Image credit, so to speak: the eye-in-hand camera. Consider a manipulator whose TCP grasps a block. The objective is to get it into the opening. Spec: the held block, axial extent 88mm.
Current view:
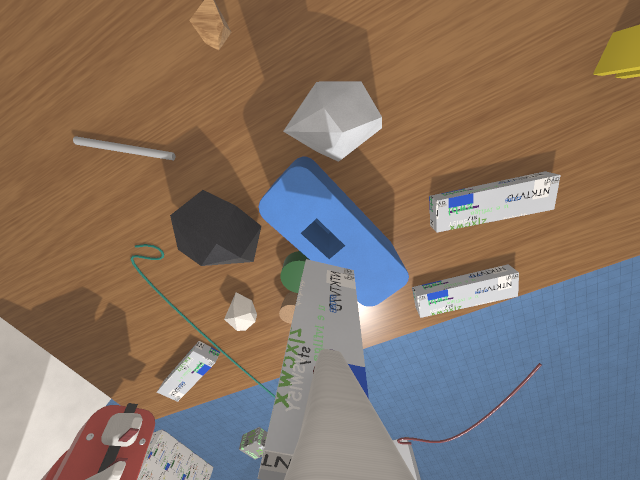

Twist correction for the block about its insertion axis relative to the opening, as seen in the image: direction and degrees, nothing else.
clockwise 32°
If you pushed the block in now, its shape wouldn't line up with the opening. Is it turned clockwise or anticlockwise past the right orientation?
It's turned anticlockwise past it.
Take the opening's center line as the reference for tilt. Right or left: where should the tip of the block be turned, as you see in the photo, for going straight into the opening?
left
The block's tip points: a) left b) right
b
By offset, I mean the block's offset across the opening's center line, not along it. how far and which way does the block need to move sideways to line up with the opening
2.1 mm left
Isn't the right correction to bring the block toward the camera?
Yes
